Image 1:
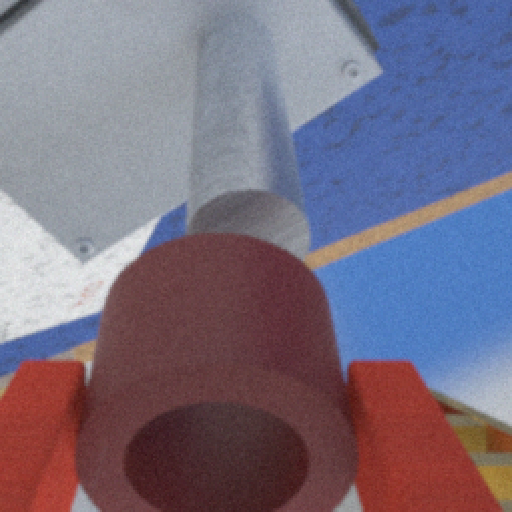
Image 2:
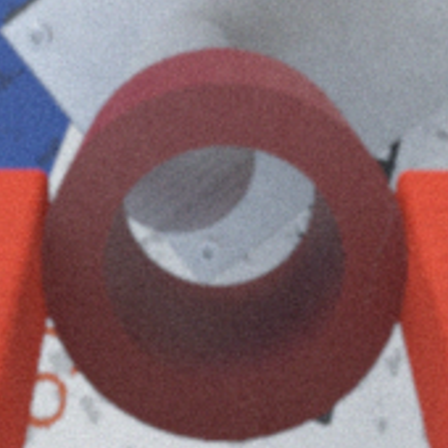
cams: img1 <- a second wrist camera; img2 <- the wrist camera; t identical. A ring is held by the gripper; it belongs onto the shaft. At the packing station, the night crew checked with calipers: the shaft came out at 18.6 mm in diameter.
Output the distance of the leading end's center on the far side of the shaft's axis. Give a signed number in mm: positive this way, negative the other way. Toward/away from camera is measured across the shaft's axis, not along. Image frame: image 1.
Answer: 0.3
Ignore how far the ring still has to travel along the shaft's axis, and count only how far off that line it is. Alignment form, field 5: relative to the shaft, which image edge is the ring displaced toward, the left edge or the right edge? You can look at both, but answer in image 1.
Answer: Left edge
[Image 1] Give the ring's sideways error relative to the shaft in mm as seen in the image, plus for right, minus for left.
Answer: -4.6 mm
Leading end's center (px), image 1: (217, 321)
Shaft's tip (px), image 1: (247, 240)
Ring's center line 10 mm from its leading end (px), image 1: (217, 389)
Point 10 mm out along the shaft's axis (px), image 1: (250, 290)
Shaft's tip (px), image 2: (177, 156)
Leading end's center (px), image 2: (218, 191)
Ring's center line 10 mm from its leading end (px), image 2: (221, 225)
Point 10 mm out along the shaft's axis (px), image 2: (174, 181)
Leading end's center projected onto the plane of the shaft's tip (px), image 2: (215, 152)
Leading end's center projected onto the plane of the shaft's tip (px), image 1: (217, 243)
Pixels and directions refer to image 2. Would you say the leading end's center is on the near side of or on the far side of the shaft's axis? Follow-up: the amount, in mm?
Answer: 0.5 mm to the near side
